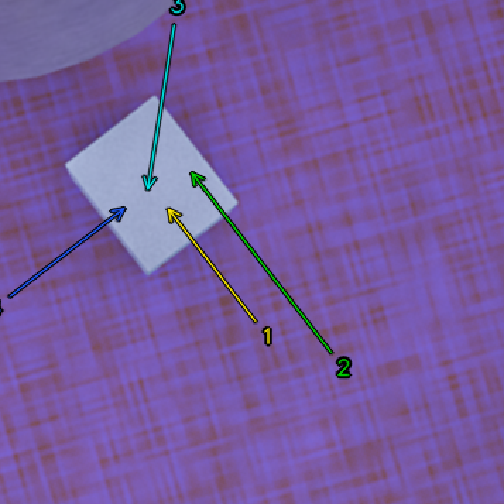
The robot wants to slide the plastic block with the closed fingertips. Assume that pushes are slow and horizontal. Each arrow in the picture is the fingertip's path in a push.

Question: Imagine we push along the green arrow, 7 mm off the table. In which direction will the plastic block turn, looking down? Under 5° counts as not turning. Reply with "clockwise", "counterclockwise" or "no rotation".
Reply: counterclockwise
